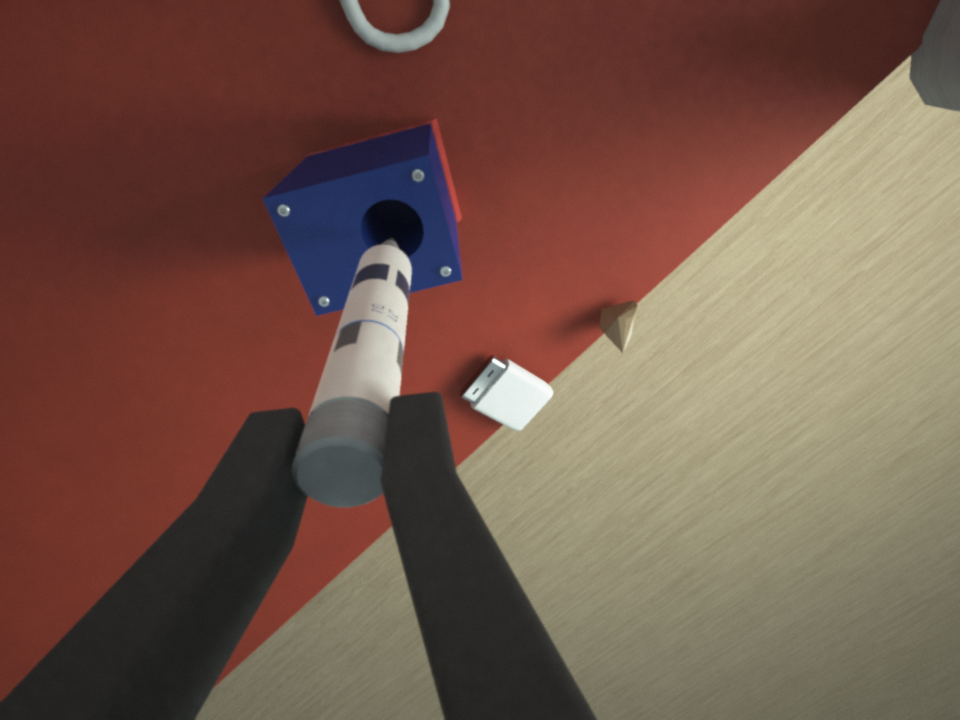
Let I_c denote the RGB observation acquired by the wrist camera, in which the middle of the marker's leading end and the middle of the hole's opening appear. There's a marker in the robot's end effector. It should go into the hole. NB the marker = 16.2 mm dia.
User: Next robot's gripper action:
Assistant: It's lined up and straight, so guide it straight in.
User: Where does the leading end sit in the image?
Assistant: (391,239)
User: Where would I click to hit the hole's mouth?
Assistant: (392,230)
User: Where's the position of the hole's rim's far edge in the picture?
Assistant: (386,259)
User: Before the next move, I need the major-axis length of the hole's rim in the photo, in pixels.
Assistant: 64 px
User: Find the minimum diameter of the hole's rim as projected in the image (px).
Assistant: 59 px
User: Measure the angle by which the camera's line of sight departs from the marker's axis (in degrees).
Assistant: 20°
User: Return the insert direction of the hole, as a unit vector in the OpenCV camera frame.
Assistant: [-0.07, -0.53, 0.84]
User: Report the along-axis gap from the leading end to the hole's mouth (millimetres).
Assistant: 7.0 mm
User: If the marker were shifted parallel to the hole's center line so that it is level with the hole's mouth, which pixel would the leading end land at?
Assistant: (393,233)
